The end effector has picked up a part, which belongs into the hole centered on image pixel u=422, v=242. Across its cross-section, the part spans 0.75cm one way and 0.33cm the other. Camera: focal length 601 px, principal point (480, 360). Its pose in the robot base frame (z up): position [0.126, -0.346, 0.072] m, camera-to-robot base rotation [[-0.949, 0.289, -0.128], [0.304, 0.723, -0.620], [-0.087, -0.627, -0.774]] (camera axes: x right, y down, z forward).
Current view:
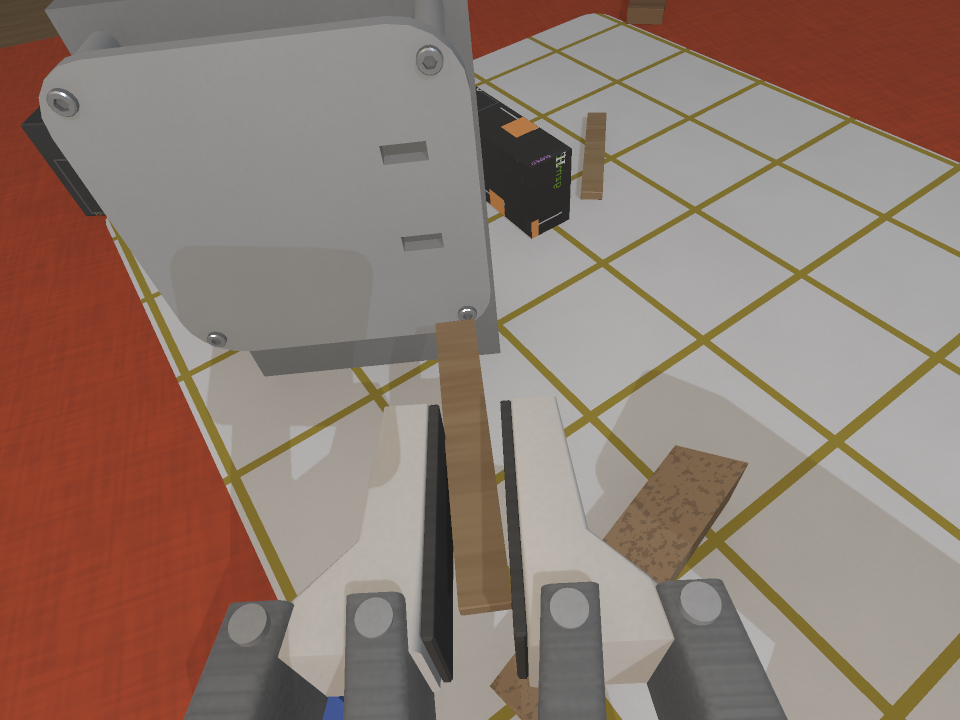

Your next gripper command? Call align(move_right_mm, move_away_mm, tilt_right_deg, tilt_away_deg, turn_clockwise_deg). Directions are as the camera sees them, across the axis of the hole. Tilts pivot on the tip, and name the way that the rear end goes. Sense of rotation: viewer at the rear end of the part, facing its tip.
align(-6.0, -10.6, -3, -1, -1)
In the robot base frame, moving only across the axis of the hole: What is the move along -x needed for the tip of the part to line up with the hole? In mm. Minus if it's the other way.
-4.5
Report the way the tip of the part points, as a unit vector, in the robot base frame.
[-0.20, -0.98, 0.02]
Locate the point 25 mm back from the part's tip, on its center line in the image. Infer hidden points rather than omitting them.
(467, 436)
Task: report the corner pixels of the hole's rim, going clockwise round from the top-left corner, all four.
(400, 237), (441, 232), (444, 247), (404, 251)
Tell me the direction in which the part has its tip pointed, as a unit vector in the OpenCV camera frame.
[-0.11, -0.78, 0.62]
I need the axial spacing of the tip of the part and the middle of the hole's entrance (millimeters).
12.2
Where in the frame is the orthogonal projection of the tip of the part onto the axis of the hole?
(422, 286)
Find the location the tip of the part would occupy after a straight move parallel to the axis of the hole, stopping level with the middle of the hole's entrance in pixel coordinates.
(453, 282)
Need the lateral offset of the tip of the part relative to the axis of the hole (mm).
12.2
